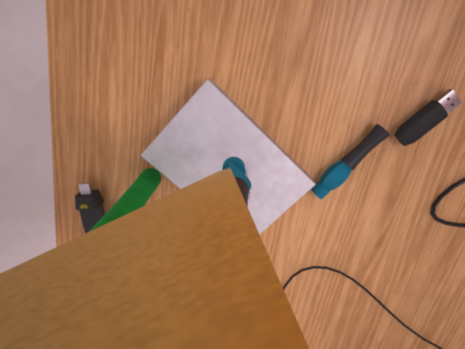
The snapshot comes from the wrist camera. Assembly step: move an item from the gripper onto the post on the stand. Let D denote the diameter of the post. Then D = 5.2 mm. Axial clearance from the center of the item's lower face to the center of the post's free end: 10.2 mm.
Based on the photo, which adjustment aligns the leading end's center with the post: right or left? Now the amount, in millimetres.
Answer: right, 5.4 mm
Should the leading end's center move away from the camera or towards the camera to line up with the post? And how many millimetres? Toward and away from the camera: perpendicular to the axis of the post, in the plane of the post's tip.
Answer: away, 20.8 mm
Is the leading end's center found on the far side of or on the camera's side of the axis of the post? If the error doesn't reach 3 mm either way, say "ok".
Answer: camera's side
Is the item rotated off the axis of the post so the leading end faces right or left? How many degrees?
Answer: 0°
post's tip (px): (246, 196)
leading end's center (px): (233, 167)
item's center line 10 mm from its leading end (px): (233, 173)
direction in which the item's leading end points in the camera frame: [0.00, -0.33, 0.94]
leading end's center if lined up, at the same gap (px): (246, 204)
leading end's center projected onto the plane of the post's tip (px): (233, 161)
